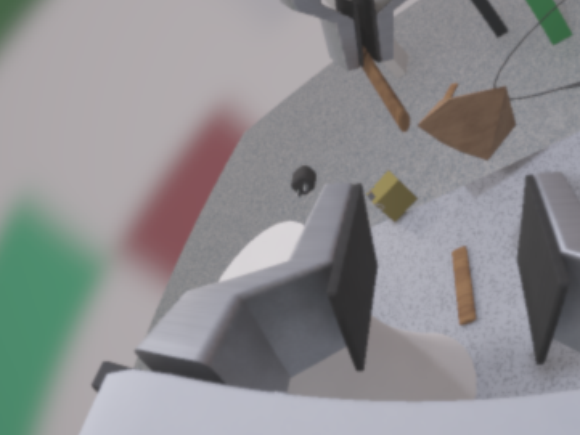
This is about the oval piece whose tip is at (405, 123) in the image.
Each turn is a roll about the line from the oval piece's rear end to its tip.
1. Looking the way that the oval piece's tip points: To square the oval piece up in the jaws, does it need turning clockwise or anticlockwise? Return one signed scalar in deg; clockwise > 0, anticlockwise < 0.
-11
